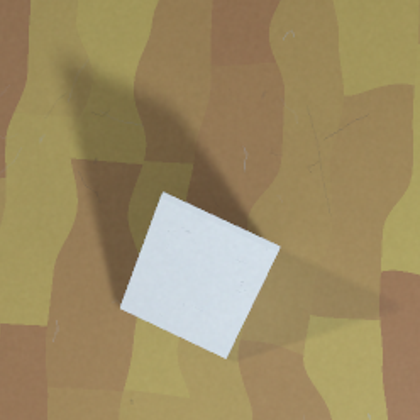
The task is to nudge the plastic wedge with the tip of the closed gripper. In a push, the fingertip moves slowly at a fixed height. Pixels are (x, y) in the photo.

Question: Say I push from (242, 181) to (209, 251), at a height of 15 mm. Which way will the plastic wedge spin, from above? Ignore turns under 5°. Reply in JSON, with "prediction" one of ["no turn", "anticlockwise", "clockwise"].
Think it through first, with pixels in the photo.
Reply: In the photo, it goes mostly down.
The center of mass is at (204, 263).
The push's line passes through the center of mass.
Pushing down, through the center of mass, slides it with almost no turn.
Answer: {"prediction": "no turn"}
